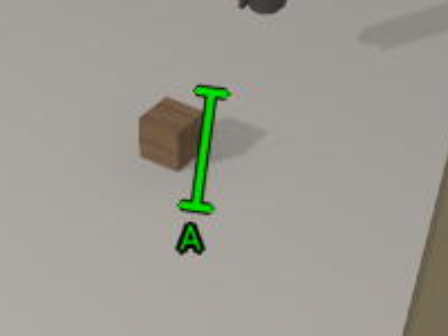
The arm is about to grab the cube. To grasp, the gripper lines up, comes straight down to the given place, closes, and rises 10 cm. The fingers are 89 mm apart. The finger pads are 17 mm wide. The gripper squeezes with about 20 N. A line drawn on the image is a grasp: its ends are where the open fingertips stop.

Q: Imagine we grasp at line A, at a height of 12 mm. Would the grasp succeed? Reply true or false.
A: false
